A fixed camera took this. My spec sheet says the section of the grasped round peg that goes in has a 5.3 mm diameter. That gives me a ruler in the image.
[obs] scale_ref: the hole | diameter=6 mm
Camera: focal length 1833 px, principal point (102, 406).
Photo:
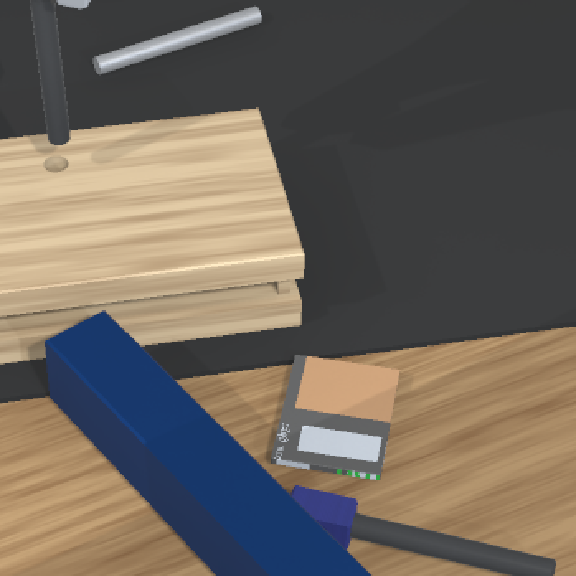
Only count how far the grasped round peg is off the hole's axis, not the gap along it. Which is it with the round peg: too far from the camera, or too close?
Too close to the camera, 3.7 mm.
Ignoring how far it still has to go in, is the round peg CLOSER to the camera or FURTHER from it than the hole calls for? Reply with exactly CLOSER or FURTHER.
CLOSER
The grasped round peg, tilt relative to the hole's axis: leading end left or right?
right
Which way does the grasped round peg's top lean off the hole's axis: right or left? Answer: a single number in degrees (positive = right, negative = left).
-2
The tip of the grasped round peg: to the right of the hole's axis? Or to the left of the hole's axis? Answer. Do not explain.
right
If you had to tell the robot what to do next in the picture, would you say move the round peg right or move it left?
I'd say move it left.
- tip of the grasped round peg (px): (59, 140)
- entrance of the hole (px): (55, 164)
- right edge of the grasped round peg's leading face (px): (68, 139)
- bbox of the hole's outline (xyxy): [43, 155, 68, 172]
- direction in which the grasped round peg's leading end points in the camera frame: [0.08, 0.68, 0.73]
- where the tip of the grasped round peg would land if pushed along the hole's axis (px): (61, 173)
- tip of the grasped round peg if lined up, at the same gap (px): (53, 130)
